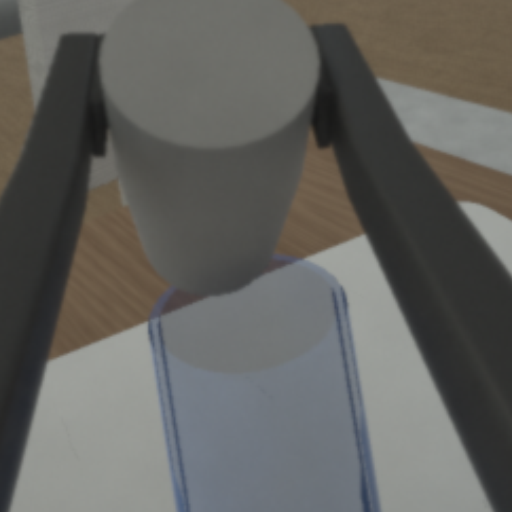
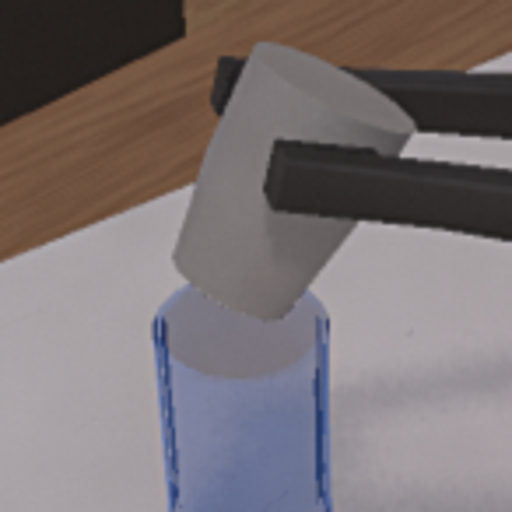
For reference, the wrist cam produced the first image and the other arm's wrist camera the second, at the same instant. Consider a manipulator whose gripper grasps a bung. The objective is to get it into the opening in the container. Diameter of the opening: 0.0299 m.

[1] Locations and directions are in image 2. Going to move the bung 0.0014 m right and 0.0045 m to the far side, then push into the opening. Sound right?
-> No. Swing the bung's rear end 29 degrees left and 14 degrees to the near side, pivoting on its leading end. Then make that move, and push it straight in.
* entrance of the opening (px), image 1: (246, 309)
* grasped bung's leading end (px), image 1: (208, 225)
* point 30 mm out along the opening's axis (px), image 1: (217, 128)
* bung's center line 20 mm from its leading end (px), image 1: (208, 148)
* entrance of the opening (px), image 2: (240, 325)
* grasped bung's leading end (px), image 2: (230, 283)
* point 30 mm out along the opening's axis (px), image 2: (233, 192)
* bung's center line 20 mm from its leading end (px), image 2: (280, 189)
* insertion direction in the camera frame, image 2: [0.05, 0.85, 0.52]
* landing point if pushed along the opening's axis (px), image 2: (233, 341)
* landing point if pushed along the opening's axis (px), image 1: (221, 305)
